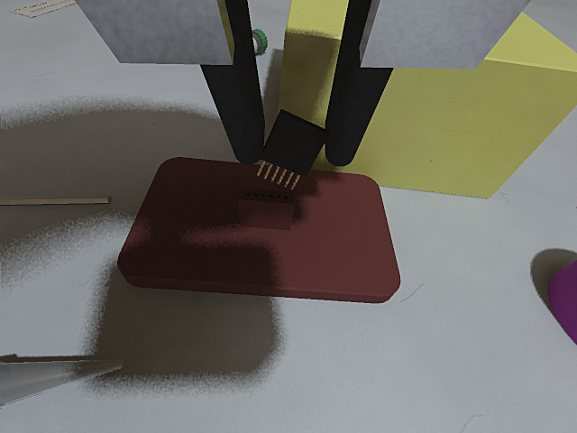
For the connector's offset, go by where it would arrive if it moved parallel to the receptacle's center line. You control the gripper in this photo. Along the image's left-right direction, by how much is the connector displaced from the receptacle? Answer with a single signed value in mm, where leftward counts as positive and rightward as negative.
-2.3 mm
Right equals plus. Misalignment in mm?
2.3 mm
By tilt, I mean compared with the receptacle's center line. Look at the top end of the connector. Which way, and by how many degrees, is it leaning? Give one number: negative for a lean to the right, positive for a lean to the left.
-19°
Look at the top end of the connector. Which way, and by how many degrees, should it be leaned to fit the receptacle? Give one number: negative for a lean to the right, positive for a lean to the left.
+19°
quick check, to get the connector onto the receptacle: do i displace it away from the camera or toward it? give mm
toward the camera, 3.3 mm
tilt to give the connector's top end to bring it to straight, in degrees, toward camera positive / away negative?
+17°
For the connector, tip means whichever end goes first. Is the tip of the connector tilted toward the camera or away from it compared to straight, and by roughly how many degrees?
Toward the camera, 17°
